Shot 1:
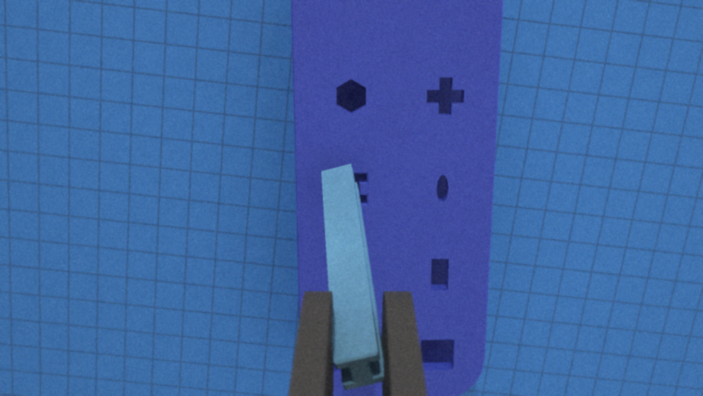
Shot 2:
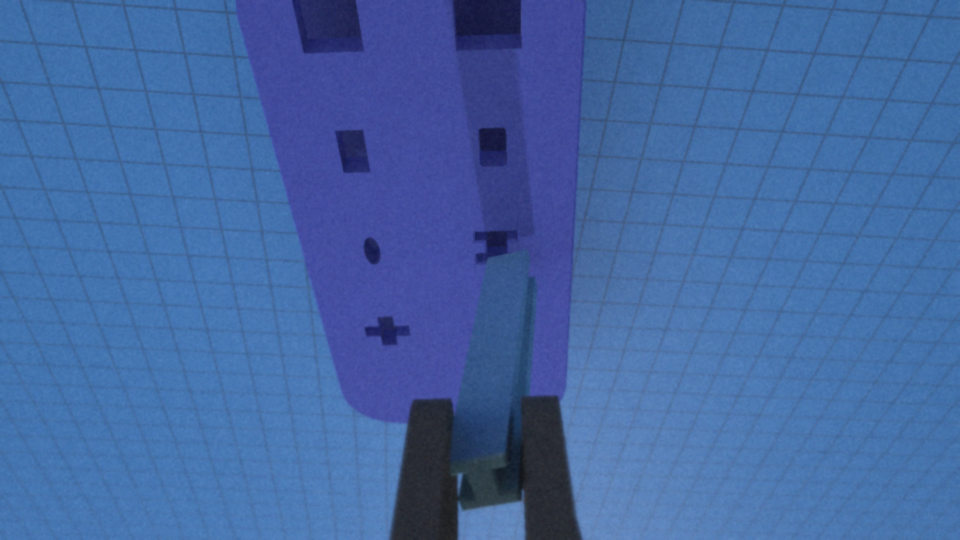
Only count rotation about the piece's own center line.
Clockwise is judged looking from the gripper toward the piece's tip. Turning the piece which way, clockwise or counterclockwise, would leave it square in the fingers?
clockwise
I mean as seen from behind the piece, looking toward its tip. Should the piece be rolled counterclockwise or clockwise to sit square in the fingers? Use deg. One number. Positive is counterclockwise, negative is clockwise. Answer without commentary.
-14
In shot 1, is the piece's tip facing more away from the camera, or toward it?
away
